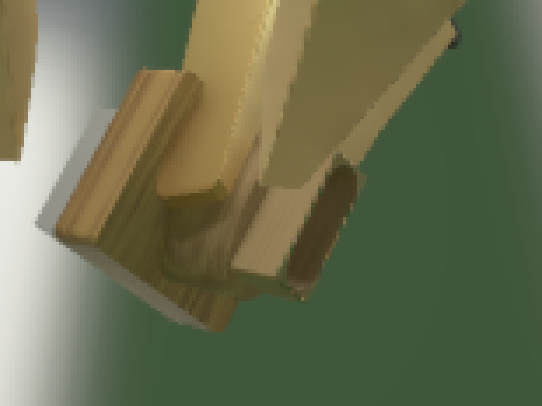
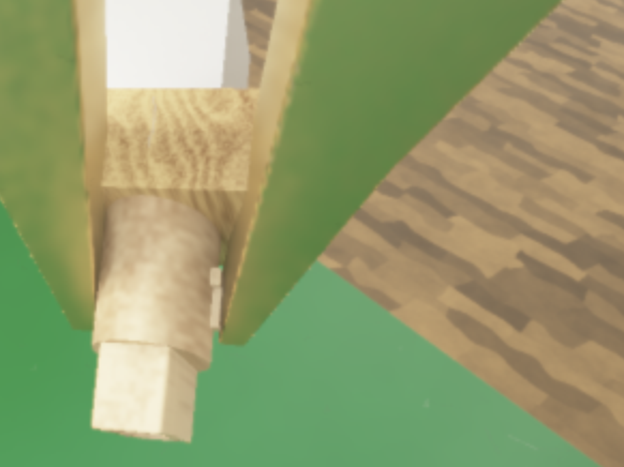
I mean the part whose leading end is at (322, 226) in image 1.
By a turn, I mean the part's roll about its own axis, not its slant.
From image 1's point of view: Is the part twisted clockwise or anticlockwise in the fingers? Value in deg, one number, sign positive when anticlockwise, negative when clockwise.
12
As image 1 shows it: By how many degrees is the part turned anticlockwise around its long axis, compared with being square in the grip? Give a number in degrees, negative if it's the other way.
12
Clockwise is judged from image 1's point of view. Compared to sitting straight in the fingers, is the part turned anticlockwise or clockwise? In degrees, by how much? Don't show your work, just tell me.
12° anticlockwise
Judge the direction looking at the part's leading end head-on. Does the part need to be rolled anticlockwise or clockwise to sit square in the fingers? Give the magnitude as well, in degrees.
12° clockwise
